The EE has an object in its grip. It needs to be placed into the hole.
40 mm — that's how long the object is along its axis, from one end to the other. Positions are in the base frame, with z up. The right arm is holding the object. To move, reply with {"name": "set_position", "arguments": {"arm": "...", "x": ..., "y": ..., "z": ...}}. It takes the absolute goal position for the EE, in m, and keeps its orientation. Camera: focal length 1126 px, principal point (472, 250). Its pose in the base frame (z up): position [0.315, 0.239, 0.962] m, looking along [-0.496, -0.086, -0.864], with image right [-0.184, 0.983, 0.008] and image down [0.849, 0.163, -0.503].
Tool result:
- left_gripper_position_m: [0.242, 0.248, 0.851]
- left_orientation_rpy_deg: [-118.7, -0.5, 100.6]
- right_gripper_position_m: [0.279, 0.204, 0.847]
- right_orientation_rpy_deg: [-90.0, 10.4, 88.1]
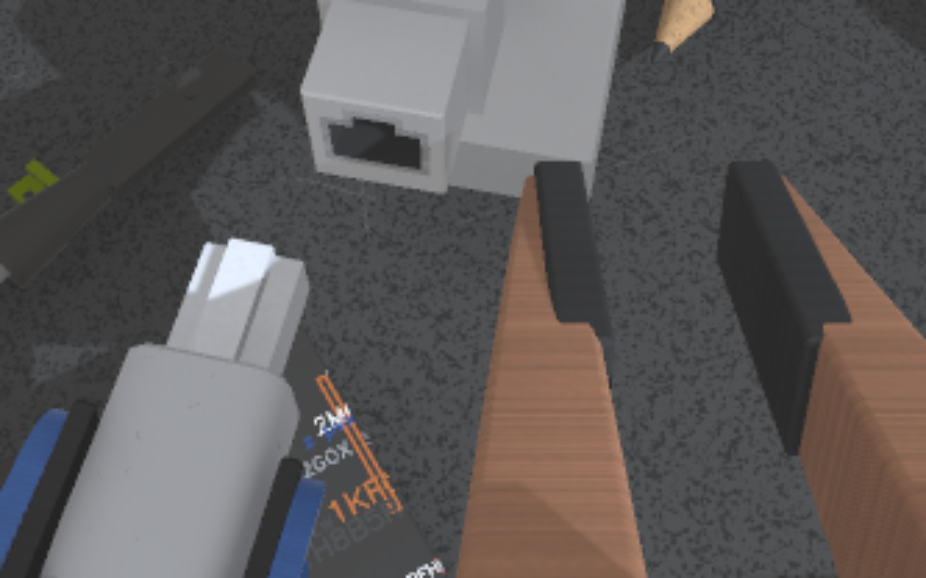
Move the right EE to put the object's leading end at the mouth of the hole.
{"name": "set_position", "arguments": {"arm": "right", "x": 0.256, "y": 0.212, "z": 0.841}}

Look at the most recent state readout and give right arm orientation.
[-90.0, 10.4, 88.1]
